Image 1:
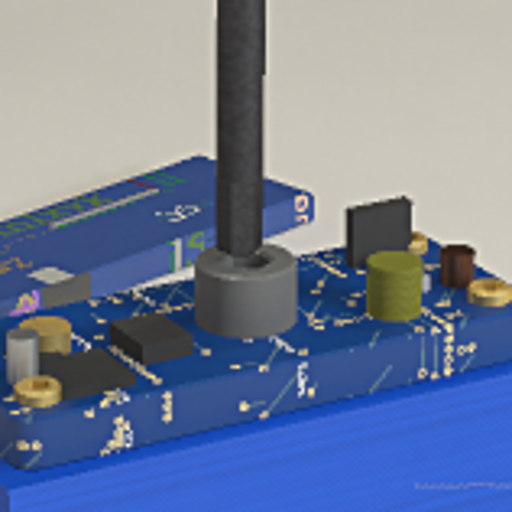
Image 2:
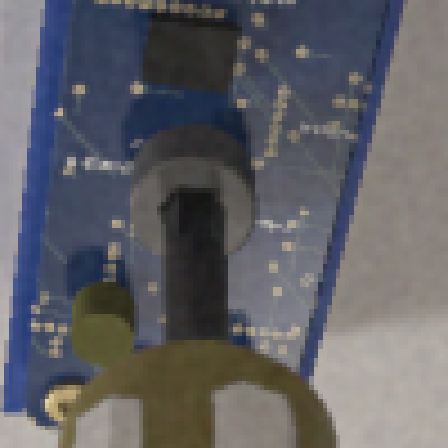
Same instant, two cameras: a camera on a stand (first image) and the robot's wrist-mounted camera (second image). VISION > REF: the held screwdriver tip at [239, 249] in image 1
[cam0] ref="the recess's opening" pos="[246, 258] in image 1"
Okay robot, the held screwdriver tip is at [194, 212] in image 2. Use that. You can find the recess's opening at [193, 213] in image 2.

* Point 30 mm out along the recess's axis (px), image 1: [247, 31]
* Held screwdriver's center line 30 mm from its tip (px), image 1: [240, 21]
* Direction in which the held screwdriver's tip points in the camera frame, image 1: [0.03, 0.91, 0.41]
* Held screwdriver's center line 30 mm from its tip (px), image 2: [197, 372]
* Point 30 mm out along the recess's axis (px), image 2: [195, 372]
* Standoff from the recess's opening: 0.1 cm
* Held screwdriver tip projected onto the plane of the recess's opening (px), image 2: [194, 205]
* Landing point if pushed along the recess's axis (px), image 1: [239, 260]
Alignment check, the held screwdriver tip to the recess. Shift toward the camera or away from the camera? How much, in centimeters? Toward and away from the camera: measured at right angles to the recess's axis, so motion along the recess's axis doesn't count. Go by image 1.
Away, 0.1 cm
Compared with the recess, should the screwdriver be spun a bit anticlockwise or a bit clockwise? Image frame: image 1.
clockwise
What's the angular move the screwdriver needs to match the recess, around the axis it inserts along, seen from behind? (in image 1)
10 degrees clockwise
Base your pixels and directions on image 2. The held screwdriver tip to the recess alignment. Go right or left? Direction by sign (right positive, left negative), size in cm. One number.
0.0
